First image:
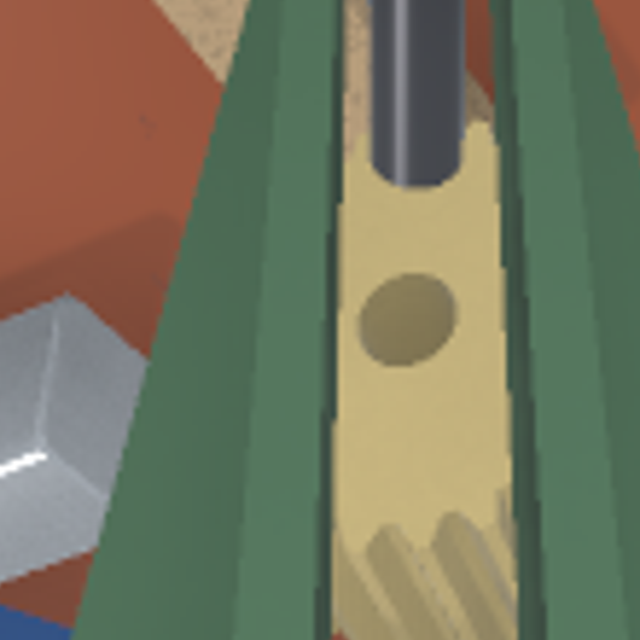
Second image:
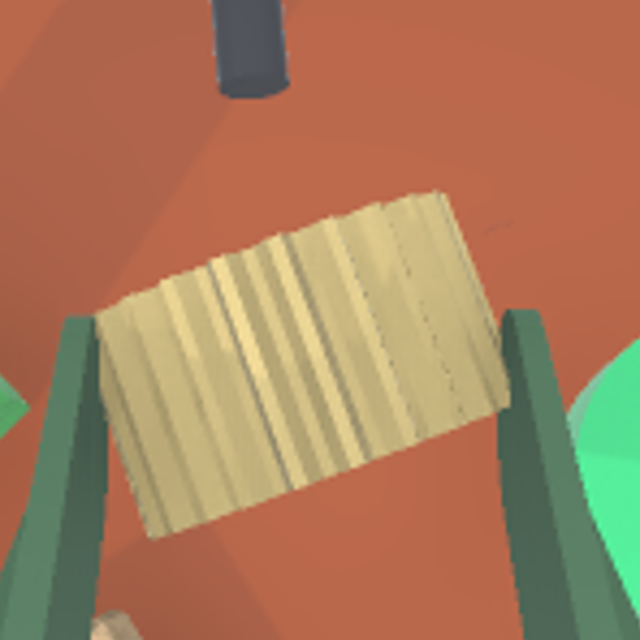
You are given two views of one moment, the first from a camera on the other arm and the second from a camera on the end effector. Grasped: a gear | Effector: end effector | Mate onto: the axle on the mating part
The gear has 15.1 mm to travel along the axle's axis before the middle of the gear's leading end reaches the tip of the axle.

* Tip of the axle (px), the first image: (416, 154)
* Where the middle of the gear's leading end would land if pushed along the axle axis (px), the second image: (247, 88)
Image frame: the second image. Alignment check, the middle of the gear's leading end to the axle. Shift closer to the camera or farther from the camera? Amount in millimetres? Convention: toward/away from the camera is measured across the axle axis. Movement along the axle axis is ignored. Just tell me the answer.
0 mm
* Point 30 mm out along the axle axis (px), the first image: (414, 472)
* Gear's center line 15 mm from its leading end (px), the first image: (463, 437)
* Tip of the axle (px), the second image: (253, 87)
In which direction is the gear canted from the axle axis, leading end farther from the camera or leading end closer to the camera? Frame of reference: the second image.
Closer
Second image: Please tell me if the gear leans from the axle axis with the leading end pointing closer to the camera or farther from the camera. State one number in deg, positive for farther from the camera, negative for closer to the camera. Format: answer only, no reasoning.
-9
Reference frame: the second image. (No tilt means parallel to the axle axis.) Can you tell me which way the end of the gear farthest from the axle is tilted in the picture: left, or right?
Right
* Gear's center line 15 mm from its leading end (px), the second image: (328, 440)
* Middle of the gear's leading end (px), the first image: (407, 319)
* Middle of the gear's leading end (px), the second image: (262, 263)
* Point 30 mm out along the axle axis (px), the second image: (285, 447)
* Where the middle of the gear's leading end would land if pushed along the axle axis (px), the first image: (407, 151)
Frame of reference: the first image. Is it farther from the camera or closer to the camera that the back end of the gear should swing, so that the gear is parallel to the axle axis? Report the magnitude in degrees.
Closer, 9 degrees
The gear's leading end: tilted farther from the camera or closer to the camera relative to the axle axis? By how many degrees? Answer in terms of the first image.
Closer, 9 degrees
